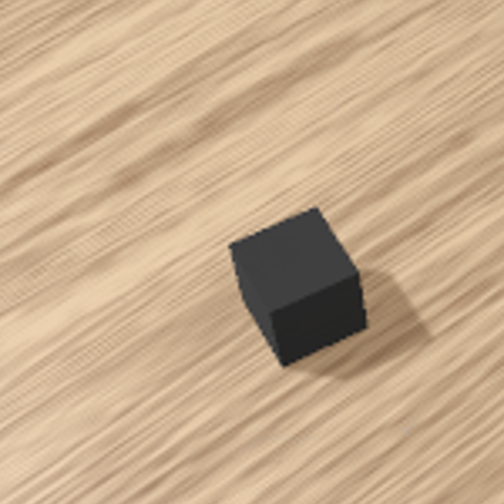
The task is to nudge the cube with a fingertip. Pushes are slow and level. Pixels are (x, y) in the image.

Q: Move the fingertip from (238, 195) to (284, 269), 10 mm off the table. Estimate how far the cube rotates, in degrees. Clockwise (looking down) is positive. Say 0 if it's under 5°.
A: 0
